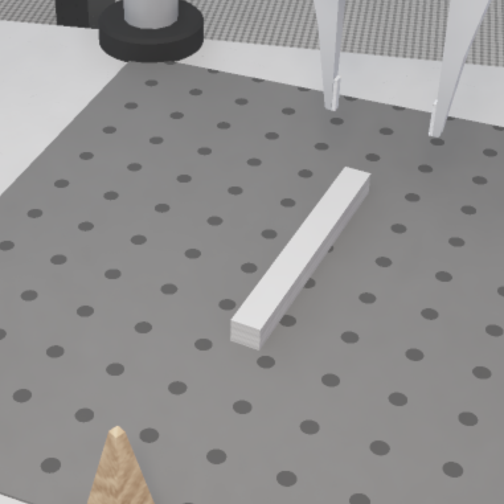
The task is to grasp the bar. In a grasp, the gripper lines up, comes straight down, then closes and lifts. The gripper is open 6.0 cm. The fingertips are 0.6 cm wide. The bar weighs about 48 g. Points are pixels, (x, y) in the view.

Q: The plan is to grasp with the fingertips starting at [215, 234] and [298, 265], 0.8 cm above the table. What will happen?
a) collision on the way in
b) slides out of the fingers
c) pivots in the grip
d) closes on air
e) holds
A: a
